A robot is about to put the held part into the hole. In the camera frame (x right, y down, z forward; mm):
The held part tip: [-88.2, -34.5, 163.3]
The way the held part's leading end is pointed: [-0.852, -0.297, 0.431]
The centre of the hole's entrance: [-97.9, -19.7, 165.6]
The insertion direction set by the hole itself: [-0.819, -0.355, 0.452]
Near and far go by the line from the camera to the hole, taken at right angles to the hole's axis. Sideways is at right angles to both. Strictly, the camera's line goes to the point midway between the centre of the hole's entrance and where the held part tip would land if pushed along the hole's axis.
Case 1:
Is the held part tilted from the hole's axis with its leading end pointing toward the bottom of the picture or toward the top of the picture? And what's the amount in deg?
down, 4 degrees

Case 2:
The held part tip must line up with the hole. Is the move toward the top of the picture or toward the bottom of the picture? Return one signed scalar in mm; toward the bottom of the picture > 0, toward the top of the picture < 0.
+17

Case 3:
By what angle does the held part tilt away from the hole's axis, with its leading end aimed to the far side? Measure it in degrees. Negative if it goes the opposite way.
-1
